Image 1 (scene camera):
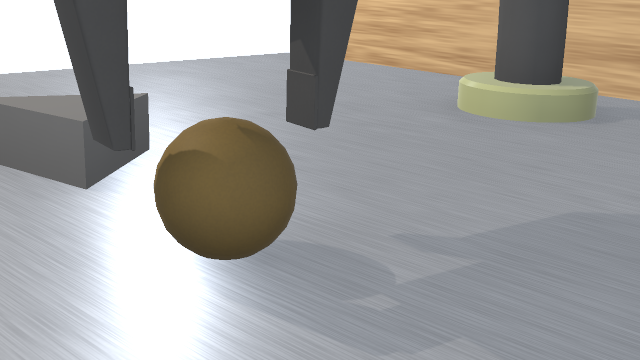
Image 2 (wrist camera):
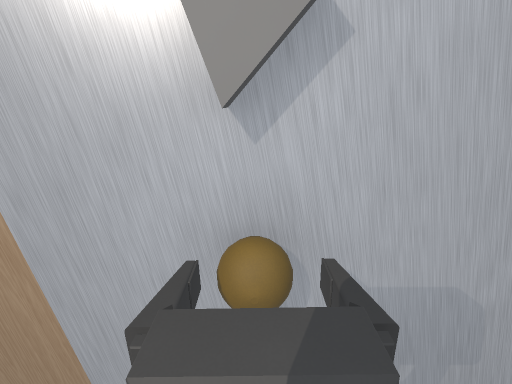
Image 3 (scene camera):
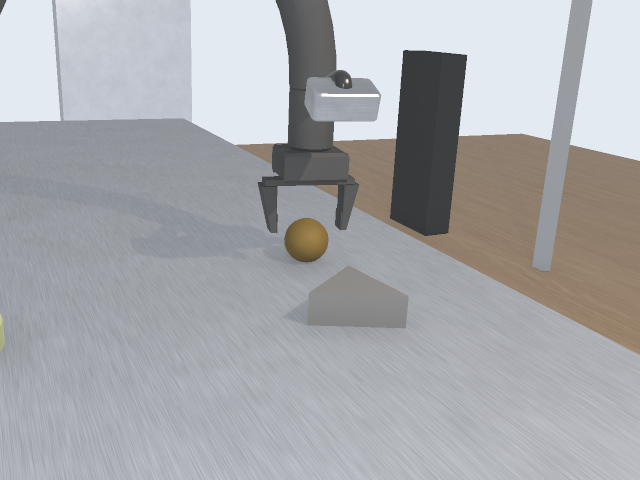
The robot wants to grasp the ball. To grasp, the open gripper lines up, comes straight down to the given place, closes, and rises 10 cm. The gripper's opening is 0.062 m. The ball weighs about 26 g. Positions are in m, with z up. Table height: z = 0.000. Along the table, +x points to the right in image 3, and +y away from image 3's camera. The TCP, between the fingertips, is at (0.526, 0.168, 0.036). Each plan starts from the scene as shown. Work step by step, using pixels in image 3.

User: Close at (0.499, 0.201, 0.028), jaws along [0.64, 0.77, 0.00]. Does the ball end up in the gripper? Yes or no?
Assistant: Open fingertips: (259, 232) and (300, 220)
Their height above the table: 0.028 m
Way in: clear.
Between the pads: nothing. They close 0.005 m to the side of it.
Answer: No

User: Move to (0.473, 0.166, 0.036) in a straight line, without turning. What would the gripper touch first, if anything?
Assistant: Path of the gripper's tip: (306, 229) to (252, 227)
Height above the table: 0.036 m to 0.036 m
After 0.013 m, a finger hits the ball at (322, 225).
Answer: The ball

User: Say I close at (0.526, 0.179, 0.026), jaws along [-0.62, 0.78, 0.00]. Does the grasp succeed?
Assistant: Open fingertips: (288, 228) and (326, 244)
Their height above the table: 0.026 m
Way in: clear.
The fingers overlap it by 0.018 m from their tips.
Width at the pads: 0.042 m
Once gripped, the pads press on it about 10° from head-on.
Weight: about 26 g
Center of mass: (306, 240), 0.000 m horizontally from the middle of where it's gripped
The pads can hold that.
Answer: Yes
